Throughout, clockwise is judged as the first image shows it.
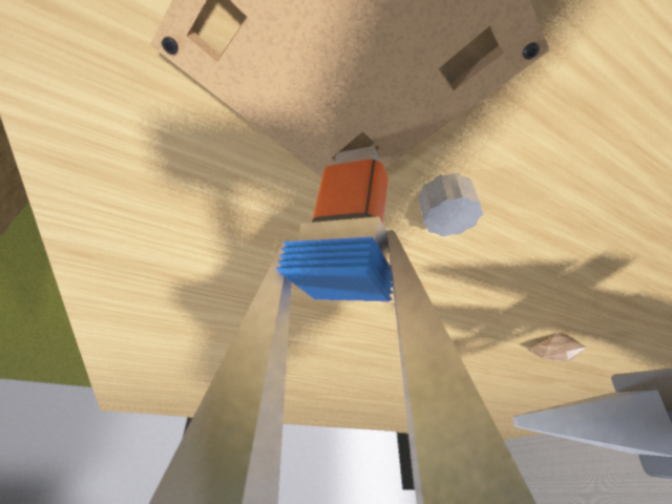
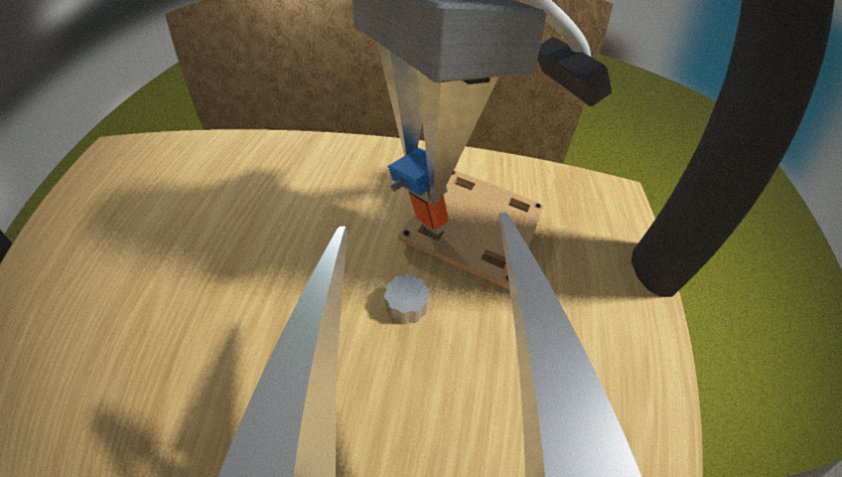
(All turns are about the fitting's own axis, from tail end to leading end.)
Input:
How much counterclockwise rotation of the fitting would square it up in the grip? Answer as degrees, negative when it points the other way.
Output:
-15
